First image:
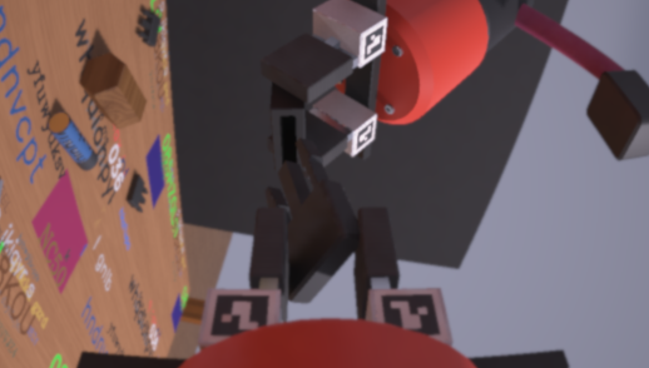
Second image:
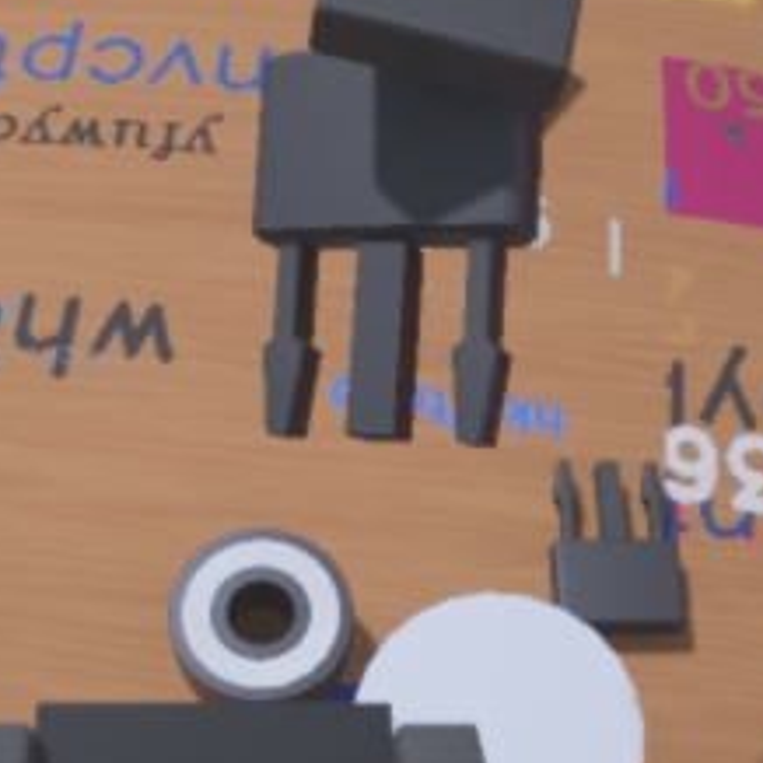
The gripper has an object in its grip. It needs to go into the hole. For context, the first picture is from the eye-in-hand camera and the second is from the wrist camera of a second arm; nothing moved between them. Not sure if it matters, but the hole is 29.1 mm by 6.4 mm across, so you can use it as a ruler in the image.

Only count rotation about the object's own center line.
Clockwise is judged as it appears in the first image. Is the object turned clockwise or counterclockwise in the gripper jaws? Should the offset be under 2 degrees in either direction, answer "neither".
clockwise

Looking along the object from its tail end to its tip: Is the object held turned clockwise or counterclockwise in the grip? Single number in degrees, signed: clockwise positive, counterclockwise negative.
+30
